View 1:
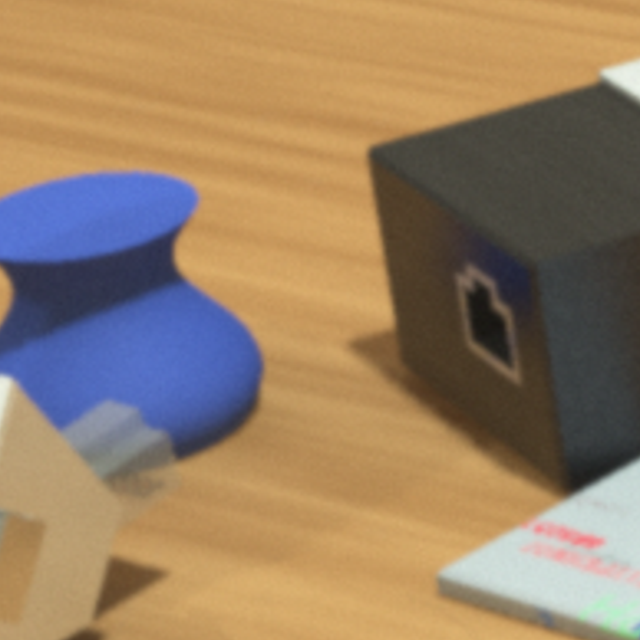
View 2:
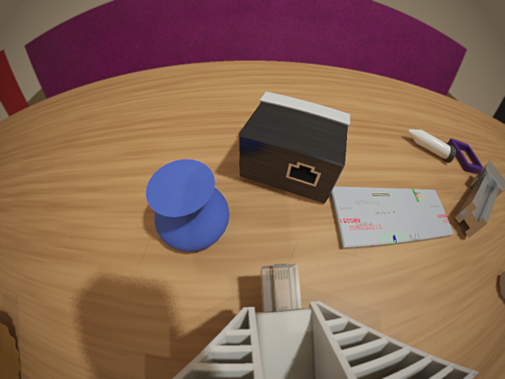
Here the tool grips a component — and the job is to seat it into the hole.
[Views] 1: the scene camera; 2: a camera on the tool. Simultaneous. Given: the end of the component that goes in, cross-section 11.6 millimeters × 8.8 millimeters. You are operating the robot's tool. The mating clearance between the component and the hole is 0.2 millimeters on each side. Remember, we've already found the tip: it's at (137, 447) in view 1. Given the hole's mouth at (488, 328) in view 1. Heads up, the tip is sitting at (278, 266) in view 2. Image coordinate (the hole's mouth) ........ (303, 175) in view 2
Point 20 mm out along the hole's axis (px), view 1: (320, 379)
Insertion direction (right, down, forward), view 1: [0.85, -0.29, 0.44]
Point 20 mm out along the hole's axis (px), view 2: (291, 212)
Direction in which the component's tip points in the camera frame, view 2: [-0.03, -0.86, 0.51]
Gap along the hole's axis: 41.8 mm
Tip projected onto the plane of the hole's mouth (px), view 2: (306, 177)
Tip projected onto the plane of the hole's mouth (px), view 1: (496, 338)
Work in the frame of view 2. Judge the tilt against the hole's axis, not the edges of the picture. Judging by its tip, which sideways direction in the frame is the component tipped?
Left
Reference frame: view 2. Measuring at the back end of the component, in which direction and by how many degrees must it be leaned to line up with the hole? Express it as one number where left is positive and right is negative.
+23°
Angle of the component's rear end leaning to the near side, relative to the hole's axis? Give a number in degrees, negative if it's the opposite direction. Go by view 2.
-7
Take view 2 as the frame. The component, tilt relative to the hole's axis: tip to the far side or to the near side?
Near side
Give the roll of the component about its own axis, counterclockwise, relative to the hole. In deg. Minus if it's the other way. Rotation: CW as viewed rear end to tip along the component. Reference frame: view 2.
-2
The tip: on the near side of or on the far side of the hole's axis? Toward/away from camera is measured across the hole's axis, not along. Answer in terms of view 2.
Far side
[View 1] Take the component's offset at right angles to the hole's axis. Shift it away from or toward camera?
Away
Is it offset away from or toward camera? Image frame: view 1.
Toward
